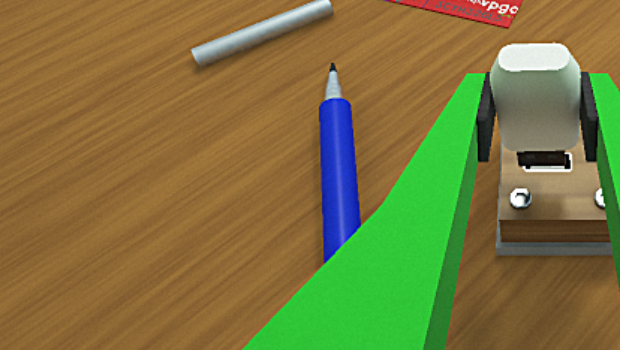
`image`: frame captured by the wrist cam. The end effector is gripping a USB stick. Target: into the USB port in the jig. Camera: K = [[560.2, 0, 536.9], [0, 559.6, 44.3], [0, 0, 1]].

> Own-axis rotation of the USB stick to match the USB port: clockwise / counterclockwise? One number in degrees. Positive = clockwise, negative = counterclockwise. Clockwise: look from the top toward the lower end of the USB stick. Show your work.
Across its lower end, its midline runs from [518, 159] to [565, 158]
Matched to the USB port, that would run from [518, 159] to [565, 158]
So it's rolled about 0°
Answer: 0
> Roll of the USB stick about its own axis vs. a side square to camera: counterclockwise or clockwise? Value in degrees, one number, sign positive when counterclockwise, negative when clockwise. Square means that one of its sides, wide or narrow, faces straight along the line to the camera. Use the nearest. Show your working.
Across its lower end, its midline runs from [518, 159] to [565, 158]
Square to the camera, that would run from [518, 161] to [565, 157]
So it's rolled about 4° clockwise
Answer: -4
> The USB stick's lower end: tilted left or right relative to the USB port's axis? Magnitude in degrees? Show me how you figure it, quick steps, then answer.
Lower end at [542, 159]
30 mm back along its center line: [536, 93]
If it were straight, that would be at [543, 83]
The difference has a component of 6.1 px left
At about 4.62 px/mm, that's 6.1 / 4.62 = 1.3 mm
Its top leans asin(1.3 / 30) = 2° that way, so its lower end points right
Answer: 2 degrees right
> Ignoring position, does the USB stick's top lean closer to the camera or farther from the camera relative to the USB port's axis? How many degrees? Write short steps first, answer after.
If it were straight, the USB stick would be seen about 32° from end-on
It's seen about 27° from end-on
Its top leans 32 - 27 = 5° closer to the camera, so its lower end points farther from the camera
Answer: 5 degrees closer
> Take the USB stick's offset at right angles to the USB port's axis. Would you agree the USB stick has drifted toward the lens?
Yes
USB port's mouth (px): [547, 161]
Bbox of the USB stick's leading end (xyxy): [518, 150, 565, 167]
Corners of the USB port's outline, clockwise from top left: [525, 153], [569, 153], [570, 169], [524, 169]
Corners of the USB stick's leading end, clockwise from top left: [519, 151], [565, 150], [565, 166], [518, 167]
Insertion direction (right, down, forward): [0.00, 0.69, 0.72]
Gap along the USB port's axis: 11.8 mm
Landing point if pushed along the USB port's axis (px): [541, 182]
